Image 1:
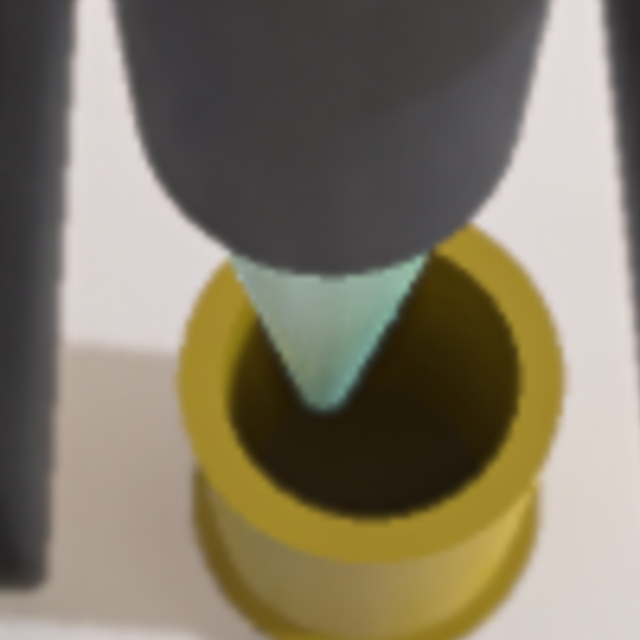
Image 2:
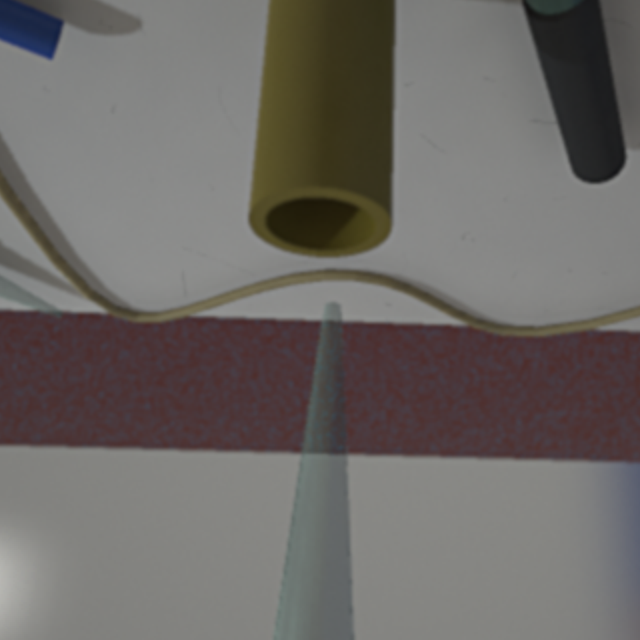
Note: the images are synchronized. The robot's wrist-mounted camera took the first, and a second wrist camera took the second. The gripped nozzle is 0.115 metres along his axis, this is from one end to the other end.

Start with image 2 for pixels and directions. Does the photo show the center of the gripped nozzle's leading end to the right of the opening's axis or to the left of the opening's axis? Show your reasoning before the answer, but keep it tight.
Tip at (333, 305), opening at (320, 225)
Gap along the axis ≈ 14.4 mm
Pushed straight in, it lands at (337, 216)
Its miss has a component of 16.1 px to the right
Scale that way ≈ 6.64 px/mm
Offset = 16.1 / 6.64 = 2.4 mm
Final answer: Right
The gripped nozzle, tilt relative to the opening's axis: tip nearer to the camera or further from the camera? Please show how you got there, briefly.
If it were straight, the gripped nozzle would be seen about 67° from end-on
It's seen about 69° from end-on
Its back end leans 69 - 67 = 2° further from the camera, so its tip points nearer to the camera
Final answer: Nearer
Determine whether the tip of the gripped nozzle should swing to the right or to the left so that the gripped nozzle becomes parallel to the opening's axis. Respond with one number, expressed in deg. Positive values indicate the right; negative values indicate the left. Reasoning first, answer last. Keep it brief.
Tip at (333, 305)
30 mm back along its center line: (320, 521)
If it were straight, that would be at (323, 521)
The difference has a component of 2.3 px to the left
At about 7.82 px/mm, that's 2.3 / 7.82 = 0.3 mm
Its back end leans asin(0.3 / 30) = 1° that way, so its tip points to the right
Final answer: -1
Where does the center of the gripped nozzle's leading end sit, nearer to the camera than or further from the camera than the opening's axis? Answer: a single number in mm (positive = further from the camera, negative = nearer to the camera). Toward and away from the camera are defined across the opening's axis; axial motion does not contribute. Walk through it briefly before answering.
Tip at (333, 305), opening at (320, 225)
Gap along the axis ≈ 14.4 mm
Pushed straight in, it lands at (337, 216)
Its miss has a component of 10.0 px nearer to the camera
Scale that way ≈ 3.24 px/mm
Offset = 10.0 / 3.24 = 3.1 mm
Final answer: -3.1
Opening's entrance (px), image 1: (371, 378)
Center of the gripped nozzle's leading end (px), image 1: (323, 387)
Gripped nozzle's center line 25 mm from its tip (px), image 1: (325, 283)
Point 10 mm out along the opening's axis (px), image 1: (372, 348)
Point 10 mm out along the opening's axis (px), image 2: (317, 285)
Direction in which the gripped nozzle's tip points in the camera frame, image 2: [0.03, -0.94, 0.35]
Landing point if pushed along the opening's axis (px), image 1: (325, 427)
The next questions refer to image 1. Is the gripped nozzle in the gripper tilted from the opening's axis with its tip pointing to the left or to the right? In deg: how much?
1° left
